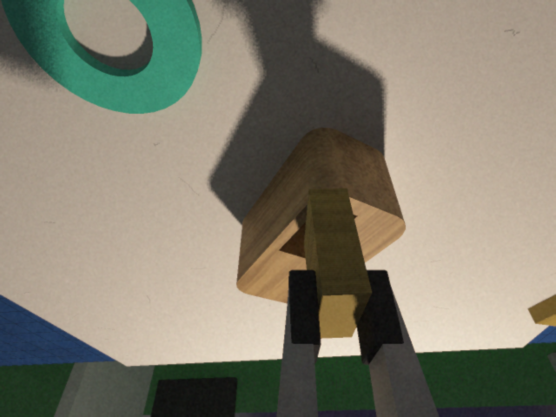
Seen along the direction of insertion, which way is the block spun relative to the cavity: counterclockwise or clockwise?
It's spun counterclockwise.
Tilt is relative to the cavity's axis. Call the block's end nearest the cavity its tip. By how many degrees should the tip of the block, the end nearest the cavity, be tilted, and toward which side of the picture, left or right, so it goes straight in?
2° to the right
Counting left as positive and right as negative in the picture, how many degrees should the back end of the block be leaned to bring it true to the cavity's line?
2°
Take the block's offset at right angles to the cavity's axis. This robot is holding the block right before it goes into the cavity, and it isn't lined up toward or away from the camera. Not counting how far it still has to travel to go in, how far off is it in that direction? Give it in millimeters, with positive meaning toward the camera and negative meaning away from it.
+11.2 mm
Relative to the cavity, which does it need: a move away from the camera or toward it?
away
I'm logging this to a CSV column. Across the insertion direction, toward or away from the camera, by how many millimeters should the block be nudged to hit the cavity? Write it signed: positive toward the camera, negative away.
-11.2
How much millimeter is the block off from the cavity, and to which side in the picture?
3.9 mm to the right
